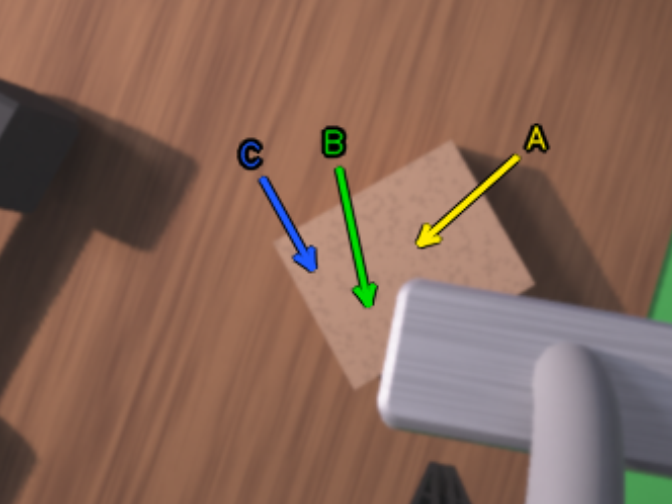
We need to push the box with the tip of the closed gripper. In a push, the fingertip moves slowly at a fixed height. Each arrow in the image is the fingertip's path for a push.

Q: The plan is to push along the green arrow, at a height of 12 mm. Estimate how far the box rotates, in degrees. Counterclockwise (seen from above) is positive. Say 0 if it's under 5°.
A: 43
